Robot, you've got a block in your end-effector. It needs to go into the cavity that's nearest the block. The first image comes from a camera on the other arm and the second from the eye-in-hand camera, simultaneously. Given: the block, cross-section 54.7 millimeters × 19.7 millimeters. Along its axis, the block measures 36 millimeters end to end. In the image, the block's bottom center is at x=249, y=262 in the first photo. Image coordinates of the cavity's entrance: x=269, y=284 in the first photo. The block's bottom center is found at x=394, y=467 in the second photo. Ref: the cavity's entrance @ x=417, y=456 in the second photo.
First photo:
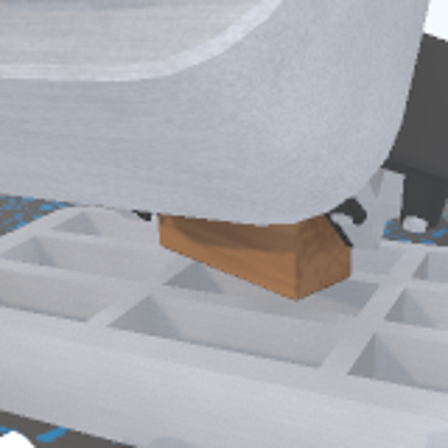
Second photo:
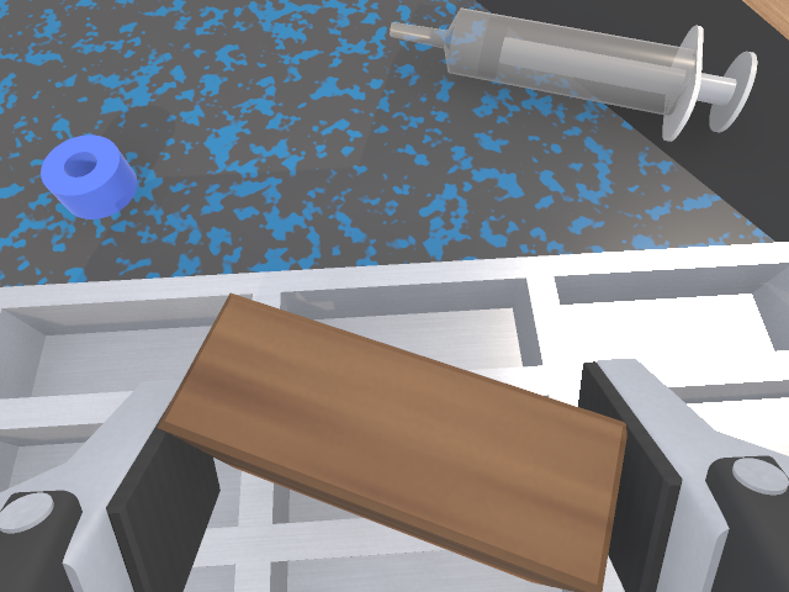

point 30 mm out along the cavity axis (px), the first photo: x=266, y=178
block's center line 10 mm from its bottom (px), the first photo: x=247, y=227
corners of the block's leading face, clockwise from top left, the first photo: x=165, y=248, x=212, y=232, x=345, y=279, x=296, y=301
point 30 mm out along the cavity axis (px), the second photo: x=423, y=421
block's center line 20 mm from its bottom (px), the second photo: x=393, y=447
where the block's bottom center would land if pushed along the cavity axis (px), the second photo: x=395, y=472
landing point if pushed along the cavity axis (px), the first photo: x=250, y=286
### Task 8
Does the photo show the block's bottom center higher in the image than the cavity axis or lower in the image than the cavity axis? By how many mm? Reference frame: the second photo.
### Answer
3.1 mm lower
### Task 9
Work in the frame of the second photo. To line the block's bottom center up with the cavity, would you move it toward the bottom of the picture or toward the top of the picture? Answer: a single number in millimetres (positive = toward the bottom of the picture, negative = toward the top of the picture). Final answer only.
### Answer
-3.1
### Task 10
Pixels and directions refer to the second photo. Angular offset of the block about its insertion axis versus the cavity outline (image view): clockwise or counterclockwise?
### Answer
clockwise
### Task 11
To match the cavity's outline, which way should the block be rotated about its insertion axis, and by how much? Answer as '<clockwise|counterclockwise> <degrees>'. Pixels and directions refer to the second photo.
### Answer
counterclockwise 23
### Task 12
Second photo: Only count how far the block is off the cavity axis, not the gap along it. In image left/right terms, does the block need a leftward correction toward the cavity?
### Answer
No
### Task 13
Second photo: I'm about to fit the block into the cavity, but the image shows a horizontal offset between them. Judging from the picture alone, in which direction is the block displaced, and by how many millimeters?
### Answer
Left, 4.4 mm.
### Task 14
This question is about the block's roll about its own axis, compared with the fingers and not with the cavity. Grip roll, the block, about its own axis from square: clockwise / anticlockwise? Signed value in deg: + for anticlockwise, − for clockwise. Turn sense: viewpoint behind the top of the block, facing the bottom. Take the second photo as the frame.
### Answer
-22
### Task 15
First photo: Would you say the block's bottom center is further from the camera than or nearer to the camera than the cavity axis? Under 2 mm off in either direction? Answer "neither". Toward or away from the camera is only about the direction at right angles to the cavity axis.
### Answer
neither
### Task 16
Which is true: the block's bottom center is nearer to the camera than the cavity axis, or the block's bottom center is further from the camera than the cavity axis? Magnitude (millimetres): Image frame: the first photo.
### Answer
0.6 mm nearer
